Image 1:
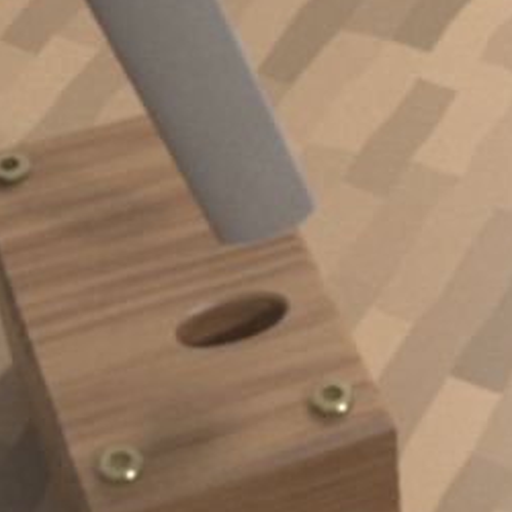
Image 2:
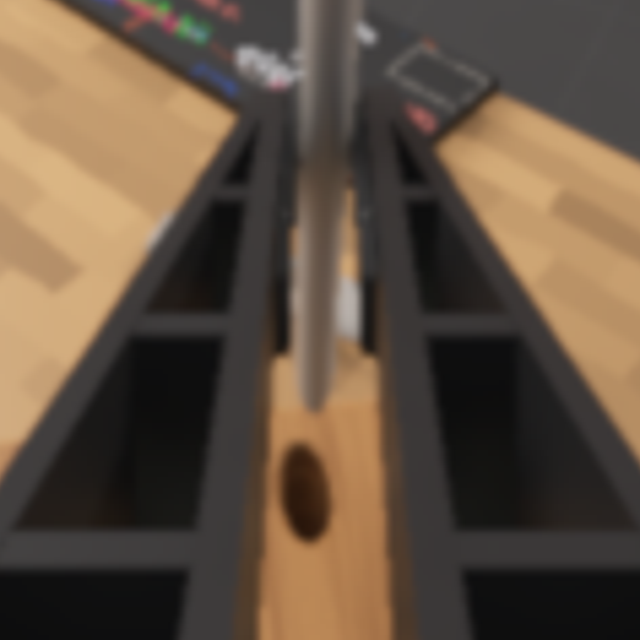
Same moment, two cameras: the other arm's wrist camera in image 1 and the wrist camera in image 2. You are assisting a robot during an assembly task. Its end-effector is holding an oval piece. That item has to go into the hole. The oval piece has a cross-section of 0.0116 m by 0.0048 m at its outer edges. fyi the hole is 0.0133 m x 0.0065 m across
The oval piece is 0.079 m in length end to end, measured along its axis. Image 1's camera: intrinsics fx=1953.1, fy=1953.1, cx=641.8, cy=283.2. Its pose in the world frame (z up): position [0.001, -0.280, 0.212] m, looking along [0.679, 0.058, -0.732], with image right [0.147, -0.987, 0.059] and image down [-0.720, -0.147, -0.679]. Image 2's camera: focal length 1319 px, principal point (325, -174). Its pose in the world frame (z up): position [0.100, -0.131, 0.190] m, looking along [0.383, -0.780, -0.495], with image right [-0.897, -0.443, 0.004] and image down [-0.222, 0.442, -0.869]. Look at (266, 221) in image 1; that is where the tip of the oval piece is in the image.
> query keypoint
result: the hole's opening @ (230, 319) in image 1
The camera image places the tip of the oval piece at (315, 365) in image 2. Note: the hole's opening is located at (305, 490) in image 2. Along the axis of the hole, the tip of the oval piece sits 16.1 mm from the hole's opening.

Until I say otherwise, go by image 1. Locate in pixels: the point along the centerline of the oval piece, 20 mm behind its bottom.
(204, 100)
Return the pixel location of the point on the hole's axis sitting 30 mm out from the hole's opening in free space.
(202, 130)
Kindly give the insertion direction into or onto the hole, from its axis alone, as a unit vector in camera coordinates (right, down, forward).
[-0.06, 0.68, 0.73]
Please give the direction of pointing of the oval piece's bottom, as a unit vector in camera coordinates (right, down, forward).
[0.17, 0.60, 0.78]
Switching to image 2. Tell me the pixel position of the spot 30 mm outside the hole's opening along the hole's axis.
(304, 322)
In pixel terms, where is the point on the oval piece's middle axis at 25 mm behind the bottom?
(319, 262)
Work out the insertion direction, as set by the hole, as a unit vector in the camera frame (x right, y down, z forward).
[0.00, 0.87, 0.49]
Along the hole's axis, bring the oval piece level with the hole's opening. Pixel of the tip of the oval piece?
(315, 450)
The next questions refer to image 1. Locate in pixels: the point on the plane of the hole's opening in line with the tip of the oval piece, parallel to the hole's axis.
(277, 317)
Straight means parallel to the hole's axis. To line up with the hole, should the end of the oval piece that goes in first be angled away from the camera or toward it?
toward
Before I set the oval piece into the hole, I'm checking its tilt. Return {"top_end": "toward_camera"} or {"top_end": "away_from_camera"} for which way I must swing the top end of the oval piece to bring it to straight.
{"top_end": "away_from_camera"}
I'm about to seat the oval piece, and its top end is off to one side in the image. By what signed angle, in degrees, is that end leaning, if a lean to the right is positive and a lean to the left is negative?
-14°
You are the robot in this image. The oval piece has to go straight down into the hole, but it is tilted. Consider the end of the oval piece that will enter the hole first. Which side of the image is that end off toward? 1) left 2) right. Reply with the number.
2
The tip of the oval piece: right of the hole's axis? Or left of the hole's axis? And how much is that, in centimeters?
0.54 cm right
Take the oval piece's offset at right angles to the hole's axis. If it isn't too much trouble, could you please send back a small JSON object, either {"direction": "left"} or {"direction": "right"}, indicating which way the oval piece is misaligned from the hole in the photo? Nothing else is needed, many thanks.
{"direction": "right"}
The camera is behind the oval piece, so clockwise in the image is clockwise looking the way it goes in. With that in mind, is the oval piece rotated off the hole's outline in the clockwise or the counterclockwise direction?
It's rotated off in the clockwise direction.
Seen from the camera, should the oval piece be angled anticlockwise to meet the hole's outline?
Yes
